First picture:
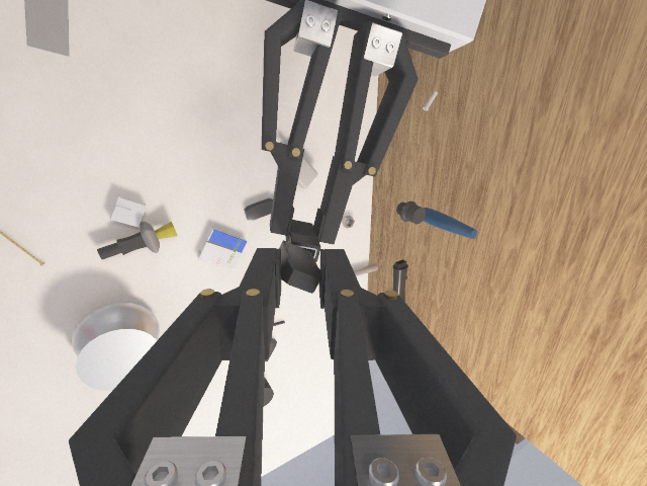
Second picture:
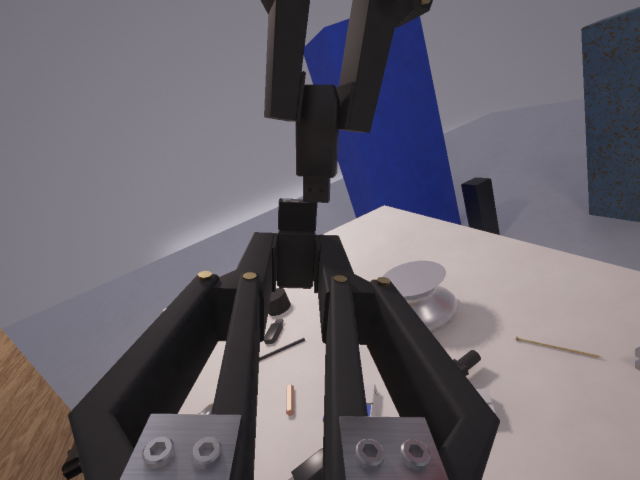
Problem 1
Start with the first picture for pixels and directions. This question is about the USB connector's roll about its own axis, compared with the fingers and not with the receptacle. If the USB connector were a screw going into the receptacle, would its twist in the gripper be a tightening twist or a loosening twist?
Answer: It would be a tightening twist of 25.1 degrees.
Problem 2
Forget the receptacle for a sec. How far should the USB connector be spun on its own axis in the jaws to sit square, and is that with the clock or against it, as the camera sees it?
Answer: 25.1 degrees against the clock
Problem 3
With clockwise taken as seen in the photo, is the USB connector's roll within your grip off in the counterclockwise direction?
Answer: No
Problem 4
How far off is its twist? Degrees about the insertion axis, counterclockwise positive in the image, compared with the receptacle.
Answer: -13.0
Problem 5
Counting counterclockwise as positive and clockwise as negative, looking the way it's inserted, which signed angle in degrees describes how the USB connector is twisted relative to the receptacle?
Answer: -13.0°
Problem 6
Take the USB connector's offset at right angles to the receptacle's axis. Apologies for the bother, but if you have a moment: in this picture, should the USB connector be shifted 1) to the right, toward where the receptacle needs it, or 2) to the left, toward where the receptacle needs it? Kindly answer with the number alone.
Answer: 1
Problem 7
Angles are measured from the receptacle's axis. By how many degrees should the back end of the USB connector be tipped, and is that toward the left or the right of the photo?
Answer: 4.1°, toward the left.
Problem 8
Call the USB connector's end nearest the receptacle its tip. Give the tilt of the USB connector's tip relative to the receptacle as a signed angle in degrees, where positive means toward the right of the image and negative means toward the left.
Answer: -4.1°
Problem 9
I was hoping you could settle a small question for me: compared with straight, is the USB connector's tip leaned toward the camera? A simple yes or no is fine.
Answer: No
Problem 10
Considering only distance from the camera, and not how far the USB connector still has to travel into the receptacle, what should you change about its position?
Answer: Move it farther from the camera
